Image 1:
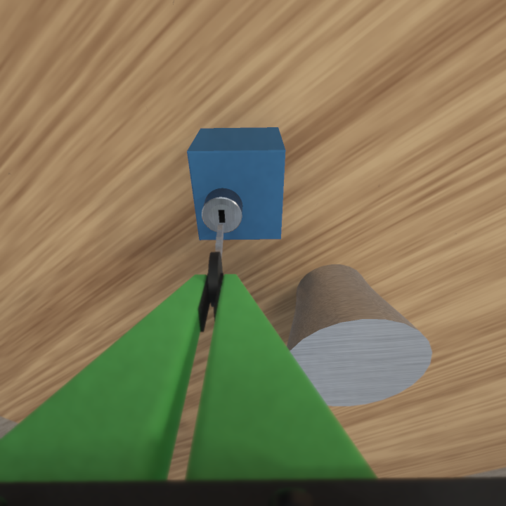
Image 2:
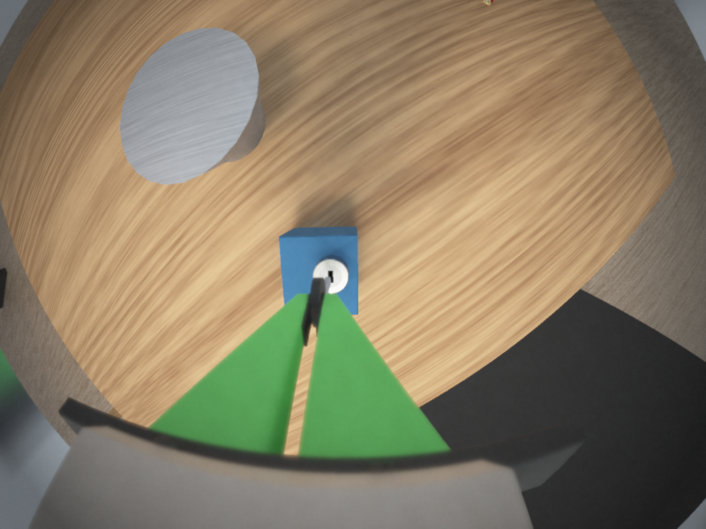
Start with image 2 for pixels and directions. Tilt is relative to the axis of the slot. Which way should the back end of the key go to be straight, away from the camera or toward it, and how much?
Away from the camera, 3 degrees.

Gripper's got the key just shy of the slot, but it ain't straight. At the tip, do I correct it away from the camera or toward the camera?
Toward

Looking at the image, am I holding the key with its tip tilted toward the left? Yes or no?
No

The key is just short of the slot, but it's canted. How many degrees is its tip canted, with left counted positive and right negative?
-3°
